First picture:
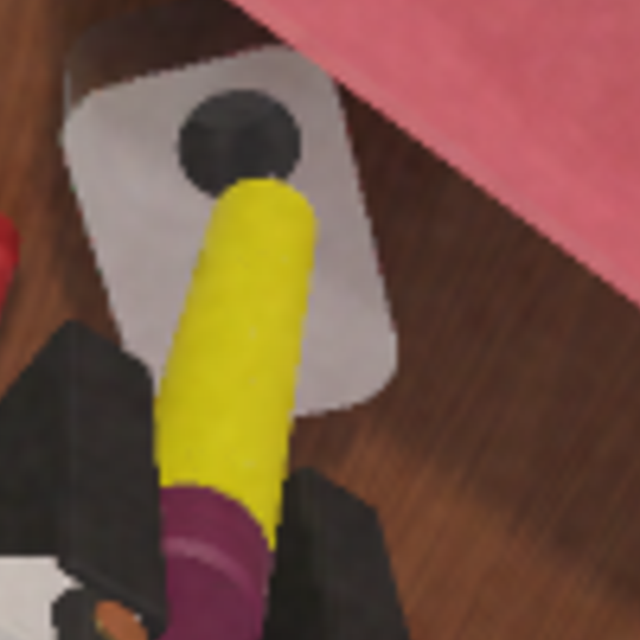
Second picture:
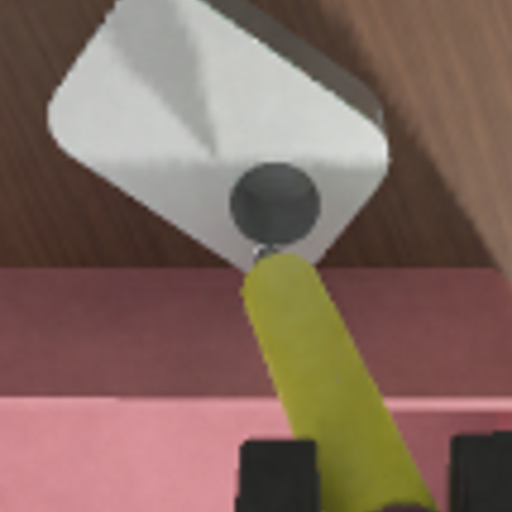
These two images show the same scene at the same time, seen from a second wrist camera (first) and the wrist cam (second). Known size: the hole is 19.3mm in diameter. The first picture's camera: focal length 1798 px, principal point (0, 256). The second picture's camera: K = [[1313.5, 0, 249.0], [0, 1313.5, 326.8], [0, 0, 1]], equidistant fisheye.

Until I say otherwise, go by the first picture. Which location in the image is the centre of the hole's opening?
(239, 146)
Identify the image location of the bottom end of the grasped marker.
(273, 178)
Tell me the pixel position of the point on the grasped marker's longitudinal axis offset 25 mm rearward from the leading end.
(260, 238)
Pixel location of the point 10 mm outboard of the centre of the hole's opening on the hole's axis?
(243, 174)
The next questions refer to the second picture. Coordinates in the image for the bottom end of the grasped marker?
(262, 247)
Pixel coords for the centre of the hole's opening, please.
(275, 205)
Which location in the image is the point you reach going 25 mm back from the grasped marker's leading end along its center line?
(284, 296)
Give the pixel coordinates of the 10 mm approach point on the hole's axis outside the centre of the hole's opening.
(274, 221)
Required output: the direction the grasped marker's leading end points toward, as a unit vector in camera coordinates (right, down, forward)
[-0.15, -0.42, 0.89]
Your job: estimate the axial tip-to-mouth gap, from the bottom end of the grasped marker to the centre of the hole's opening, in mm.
14.7
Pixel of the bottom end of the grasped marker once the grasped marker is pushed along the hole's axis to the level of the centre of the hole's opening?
(264, 221)
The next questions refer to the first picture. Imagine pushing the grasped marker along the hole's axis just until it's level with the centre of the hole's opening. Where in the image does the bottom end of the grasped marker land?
(266, 137)
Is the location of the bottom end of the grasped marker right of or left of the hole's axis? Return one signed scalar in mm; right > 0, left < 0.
4.3
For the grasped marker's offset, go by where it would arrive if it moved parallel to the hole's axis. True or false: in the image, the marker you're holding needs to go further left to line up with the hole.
True
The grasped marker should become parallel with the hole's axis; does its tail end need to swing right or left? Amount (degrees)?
7° right
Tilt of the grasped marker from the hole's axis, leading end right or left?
Right
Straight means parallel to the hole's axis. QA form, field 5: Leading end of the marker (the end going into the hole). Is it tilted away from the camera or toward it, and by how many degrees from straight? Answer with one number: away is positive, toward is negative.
8°
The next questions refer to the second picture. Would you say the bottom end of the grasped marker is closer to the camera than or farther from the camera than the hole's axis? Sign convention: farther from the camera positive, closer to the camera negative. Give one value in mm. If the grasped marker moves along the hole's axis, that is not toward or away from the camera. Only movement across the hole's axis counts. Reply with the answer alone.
3.9
